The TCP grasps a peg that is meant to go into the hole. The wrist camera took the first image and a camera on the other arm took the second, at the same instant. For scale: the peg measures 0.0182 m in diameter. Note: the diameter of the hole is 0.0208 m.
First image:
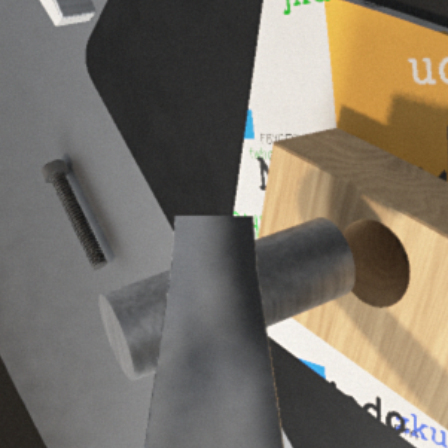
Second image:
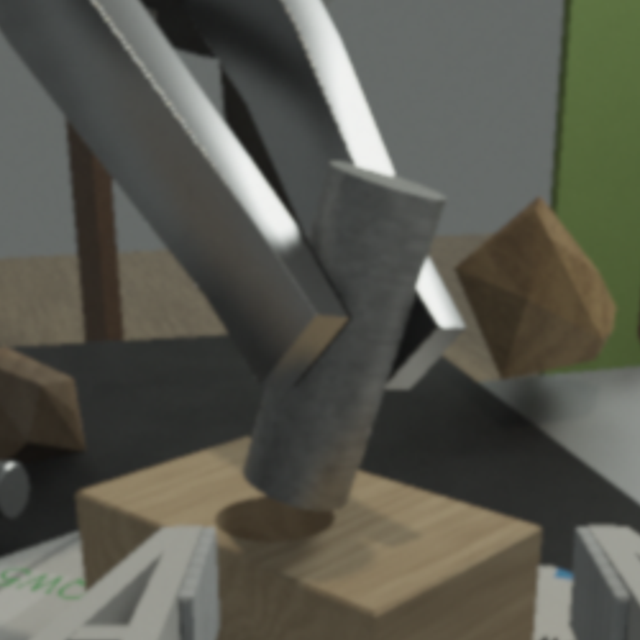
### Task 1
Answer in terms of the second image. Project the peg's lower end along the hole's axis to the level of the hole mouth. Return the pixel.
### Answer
[296, 529]
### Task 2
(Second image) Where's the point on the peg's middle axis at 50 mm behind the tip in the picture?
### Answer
[386, 186]
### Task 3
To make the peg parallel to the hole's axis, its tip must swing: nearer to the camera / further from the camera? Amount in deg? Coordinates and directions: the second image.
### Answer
Nearer, 1 degree
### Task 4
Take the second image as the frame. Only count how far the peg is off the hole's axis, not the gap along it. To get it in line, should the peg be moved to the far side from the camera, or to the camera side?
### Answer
To the far side from the camera, 5 mm.
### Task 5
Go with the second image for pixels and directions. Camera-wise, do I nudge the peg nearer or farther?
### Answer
farther
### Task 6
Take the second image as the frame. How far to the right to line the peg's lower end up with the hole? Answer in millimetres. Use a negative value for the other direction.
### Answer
-4
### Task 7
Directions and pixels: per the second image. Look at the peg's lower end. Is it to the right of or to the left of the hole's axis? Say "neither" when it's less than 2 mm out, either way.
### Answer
Right
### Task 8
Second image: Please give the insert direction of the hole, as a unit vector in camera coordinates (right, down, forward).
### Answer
[0.00, 0.92, 0.38]
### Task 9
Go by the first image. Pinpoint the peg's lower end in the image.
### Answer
[330, 256]
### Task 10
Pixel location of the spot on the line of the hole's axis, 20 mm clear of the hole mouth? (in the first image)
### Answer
[314, 290]
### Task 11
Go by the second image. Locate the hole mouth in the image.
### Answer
[274, 517]
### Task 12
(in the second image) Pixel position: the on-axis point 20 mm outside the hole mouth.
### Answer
[272, 406]
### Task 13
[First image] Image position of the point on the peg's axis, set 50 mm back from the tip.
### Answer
[120, 336]
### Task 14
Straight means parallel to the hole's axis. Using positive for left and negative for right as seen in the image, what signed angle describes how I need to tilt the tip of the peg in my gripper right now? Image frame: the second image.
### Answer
-17°
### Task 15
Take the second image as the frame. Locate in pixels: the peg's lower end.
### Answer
[295, 485]
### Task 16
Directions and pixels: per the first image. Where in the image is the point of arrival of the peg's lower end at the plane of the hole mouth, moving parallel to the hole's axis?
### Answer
[353, 247]
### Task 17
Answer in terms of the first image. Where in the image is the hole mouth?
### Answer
[372, 264]
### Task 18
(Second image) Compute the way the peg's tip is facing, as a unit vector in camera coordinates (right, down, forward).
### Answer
[-0.29, 0.88, 0.37]
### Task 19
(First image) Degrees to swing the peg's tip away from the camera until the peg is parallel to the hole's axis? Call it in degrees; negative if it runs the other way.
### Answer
17
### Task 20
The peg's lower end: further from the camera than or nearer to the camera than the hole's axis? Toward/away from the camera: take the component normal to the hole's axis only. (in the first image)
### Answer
Further
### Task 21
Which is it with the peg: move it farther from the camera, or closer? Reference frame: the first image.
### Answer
Move it closer to the camera, 4 mm.
